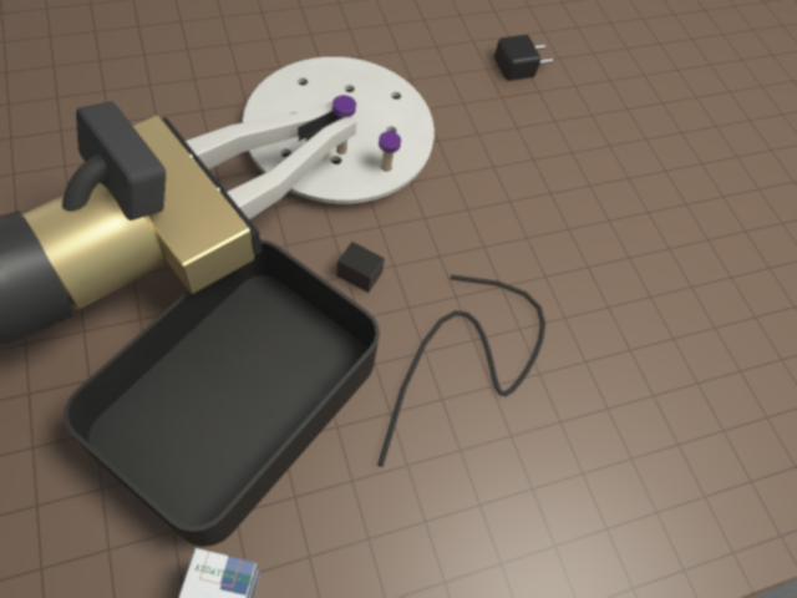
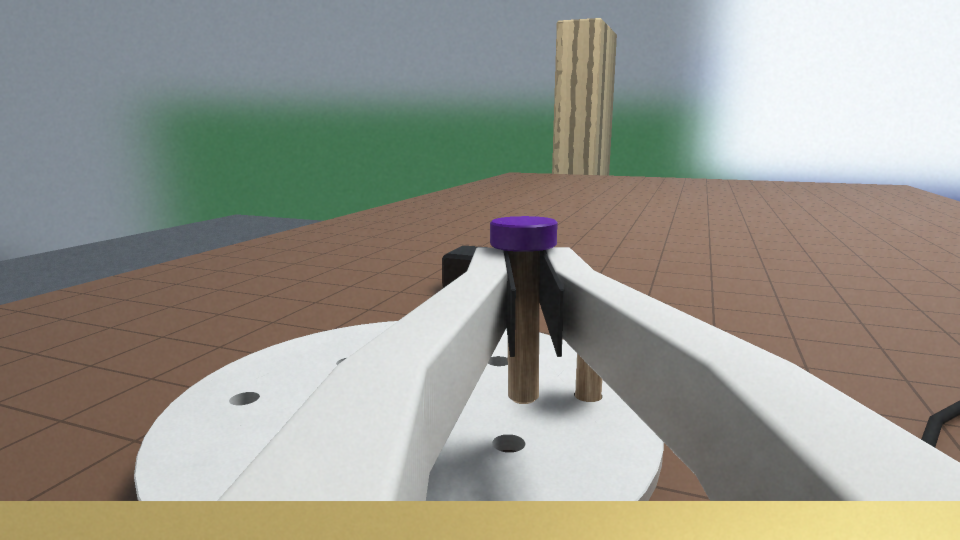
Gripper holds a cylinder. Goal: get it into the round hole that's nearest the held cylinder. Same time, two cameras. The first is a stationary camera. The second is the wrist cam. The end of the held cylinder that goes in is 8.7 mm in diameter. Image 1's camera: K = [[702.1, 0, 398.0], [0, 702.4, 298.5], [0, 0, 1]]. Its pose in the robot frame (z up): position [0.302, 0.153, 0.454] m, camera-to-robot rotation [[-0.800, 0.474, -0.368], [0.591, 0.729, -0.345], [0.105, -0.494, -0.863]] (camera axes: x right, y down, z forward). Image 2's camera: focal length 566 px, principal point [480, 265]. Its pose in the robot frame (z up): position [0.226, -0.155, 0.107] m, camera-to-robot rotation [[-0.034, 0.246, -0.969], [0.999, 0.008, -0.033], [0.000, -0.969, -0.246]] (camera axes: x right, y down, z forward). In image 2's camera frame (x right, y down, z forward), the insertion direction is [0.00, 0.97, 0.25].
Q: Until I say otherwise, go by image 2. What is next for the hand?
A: Shift the cylinder 3.9 mm left and 1.8 mm closer to the camera. Then guide it straight in.
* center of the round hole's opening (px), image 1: [336, 160]
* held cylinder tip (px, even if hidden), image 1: [341, 151]
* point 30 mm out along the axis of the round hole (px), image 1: [337, 134]
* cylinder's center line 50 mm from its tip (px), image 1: [344, 103]
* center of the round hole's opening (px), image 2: [508, 443]
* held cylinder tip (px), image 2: [523, 398]
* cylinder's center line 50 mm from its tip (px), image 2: [523, 223]
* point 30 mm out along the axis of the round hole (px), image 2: [510, 345]
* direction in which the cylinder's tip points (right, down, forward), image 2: [0.02, 0.98, 0.22]
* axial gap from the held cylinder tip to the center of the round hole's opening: 13.1 mm
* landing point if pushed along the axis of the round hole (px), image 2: [522, 440]
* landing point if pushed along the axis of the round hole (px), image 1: [340, 162]
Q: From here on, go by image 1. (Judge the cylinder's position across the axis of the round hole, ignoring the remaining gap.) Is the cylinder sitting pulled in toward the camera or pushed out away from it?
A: Pulled in toward the camera, 2.3 mm.
